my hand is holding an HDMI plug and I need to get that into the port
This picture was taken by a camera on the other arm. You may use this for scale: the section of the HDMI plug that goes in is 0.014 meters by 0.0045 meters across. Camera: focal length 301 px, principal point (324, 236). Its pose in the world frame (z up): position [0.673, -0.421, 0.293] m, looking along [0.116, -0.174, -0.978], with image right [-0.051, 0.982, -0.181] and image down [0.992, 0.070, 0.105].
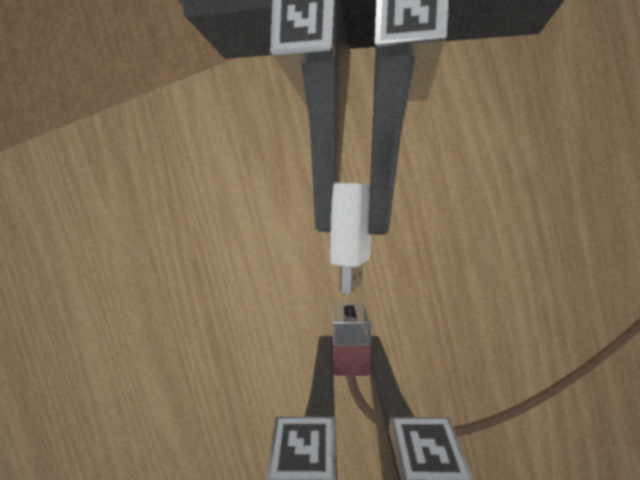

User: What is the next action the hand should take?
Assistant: Twist the HDMI plug 22° counterclockwise, as seen from its back end. Shift the HDMI plug 3.1 cm to the far side. Then push it straight in.
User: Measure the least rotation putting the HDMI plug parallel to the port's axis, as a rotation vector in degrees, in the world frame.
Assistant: [0, 1, 1]
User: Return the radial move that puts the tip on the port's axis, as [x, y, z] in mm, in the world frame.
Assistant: [-0.8, -2.9, -30.6]
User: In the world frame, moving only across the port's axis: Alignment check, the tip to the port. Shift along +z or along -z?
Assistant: -z
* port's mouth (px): (349, 310)
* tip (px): (350, 287)
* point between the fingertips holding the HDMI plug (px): (351, 233)
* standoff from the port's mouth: 2.0 cm
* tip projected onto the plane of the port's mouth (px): (349, 345)
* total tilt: 2°
